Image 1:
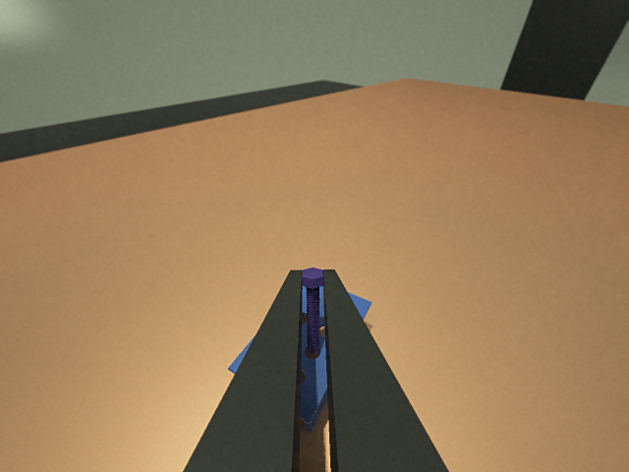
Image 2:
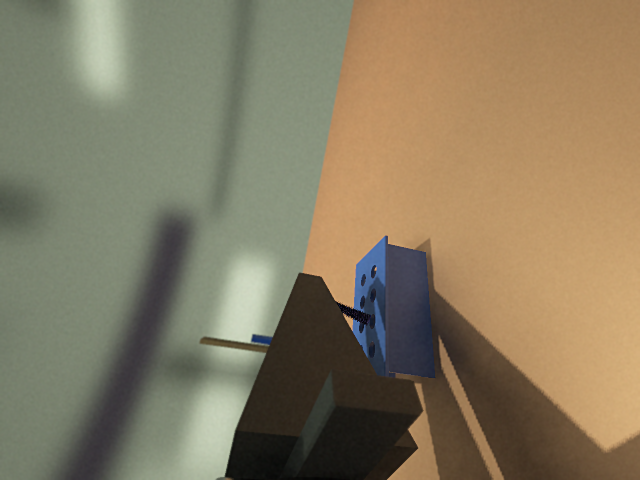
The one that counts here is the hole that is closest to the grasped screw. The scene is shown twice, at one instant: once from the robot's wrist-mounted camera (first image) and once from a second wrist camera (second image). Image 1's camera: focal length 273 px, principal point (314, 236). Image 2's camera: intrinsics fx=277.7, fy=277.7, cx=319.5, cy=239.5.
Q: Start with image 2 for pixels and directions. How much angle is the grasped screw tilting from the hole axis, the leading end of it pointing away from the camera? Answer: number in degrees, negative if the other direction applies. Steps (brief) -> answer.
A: If it were straight, the grasped screw would be seen about 68° from end-on
It's seen about 83° from end-on
Its rear end leans 83 - 68 = 15° away from the camera, so its leading end points towards the camera
Answer: -15

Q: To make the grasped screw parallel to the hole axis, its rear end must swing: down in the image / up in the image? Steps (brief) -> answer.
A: Leading end at (368, 320)
10 mm back along its center line: (349, 312)
If it were straight, that would be at (349, 317)
The difference has a component of 5.0 px up in the image
At about 2.09 px/mm, that's 5.0 / 2.09 = 2.4 mm
Its rear end leans asin(2.4 / 10) = 14° that way, so its leading end points down in the image
Answer: down

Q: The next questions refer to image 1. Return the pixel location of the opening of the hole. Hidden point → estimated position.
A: (312, 351)

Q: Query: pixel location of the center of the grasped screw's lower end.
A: (313, 349)

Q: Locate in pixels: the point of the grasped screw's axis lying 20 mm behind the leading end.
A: (313, 313)

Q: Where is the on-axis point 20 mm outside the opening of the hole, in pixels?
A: (312, 327)

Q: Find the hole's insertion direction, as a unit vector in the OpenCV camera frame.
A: [0.00, 0.79, 0.62]

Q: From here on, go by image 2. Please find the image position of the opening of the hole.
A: (372, 321)

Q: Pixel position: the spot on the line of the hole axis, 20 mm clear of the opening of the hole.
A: (333, 314)

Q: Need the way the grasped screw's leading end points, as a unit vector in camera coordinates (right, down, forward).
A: [0.92, 0.37, -0.13]

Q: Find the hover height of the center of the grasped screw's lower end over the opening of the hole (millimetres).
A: 2.2

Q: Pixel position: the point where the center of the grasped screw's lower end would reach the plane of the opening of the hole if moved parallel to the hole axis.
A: (372, 321)

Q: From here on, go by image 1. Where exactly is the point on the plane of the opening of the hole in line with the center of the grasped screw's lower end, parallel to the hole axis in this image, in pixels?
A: (313, 352)
